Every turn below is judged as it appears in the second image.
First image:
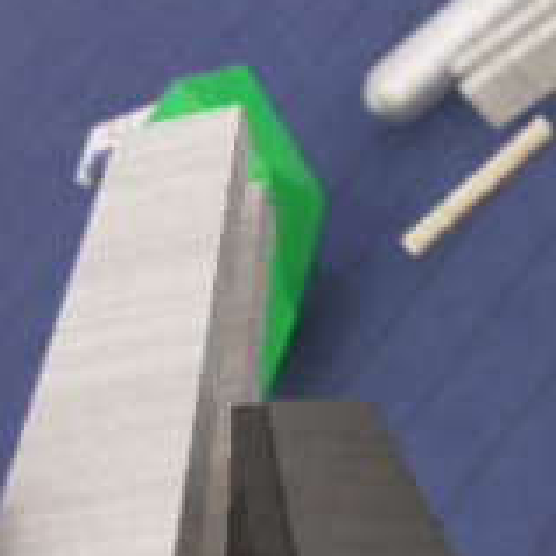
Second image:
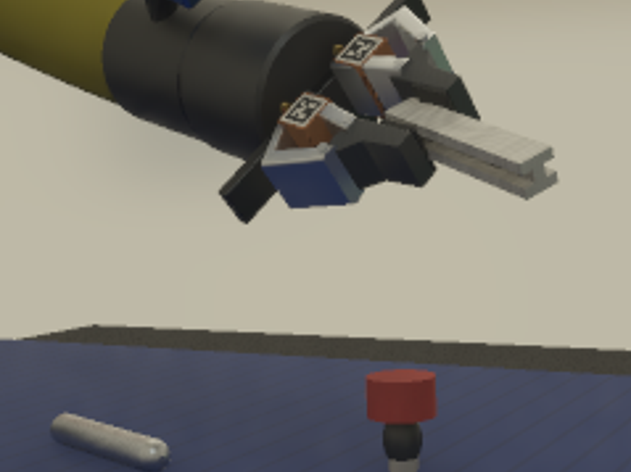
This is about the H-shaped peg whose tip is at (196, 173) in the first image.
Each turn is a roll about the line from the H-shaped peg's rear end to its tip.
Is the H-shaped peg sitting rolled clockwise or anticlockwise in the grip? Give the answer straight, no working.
Clockwise
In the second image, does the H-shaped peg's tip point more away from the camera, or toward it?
Toward
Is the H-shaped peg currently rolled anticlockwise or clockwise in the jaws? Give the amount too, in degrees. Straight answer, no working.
18 deg clockwise
